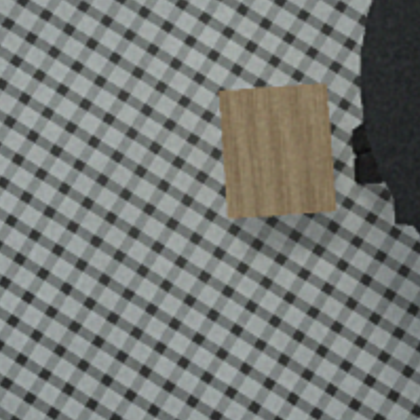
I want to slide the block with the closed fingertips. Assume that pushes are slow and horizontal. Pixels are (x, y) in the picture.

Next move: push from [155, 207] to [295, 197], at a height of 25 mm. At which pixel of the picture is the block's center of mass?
[271, 157]

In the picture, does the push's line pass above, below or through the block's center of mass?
Below it

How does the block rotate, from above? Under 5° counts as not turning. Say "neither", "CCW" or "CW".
CCW
